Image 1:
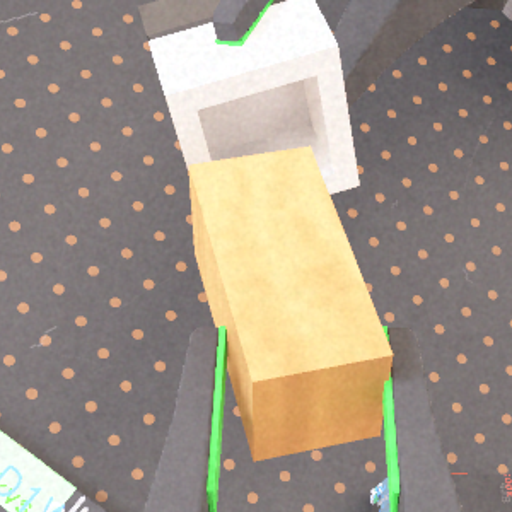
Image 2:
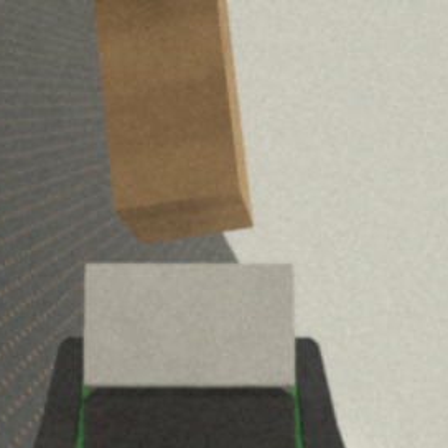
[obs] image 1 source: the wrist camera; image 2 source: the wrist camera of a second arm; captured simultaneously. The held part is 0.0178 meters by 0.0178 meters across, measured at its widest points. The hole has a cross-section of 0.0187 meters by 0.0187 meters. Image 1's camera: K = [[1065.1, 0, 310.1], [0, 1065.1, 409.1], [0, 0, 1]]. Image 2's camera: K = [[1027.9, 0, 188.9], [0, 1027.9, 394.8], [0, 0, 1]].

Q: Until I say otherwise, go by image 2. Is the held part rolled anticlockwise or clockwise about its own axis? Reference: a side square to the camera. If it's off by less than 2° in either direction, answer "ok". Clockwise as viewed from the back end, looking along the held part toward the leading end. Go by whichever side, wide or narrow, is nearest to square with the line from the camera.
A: Clockwise
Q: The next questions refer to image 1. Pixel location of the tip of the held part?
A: [250, 201]
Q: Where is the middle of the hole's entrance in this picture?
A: [268, 143]
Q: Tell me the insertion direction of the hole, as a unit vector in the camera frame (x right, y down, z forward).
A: [-0.25, -0.73, 0.64]
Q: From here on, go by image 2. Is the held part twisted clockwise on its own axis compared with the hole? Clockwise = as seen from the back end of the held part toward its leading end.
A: Yes
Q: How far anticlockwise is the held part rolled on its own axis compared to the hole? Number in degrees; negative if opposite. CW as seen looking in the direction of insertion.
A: -10
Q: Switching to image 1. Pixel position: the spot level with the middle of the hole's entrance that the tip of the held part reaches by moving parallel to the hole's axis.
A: [233, 155]
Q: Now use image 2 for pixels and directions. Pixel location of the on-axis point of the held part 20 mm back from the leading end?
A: [173, 91]
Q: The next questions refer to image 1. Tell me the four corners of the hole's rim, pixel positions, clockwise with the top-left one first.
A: [196, 110], [316, 75], [334, 173], [224, 206]
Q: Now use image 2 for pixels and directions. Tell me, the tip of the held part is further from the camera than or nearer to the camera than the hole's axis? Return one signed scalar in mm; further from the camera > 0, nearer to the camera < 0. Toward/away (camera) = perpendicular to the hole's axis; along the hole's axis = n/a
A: +5.7
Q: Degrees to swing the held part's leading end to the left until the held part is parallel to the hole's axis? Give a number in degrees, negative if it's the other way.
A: +6
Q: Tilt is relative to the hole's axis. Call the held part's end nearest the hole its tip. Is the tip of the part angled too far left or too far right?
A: Too far right
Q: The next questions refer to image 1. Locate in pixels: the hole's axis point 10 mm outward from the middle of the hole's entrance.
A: [283, 181]
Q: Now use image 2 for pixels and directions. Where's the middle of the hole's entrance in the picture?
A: [189, 288]
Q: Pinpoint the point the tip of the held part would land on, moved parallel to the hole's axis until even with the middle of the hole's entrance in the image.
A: [187, 298]
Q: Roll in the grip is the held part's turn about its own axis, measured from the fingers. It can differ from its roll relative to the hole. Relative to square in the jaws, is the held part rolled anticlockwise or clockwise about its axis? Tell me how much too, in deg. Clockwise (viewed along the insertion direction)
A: 2° clockwise
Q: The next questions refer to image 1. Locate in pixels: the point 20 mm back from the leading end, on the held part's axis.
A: [283, 300]
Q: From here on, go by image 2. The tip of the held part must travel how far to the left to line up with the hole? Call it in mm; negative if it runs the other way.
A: -0.3
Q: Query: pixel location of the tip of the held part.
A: [187, 219]
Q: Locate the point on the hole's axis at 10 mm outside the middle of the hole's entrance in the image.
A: [189, 219]
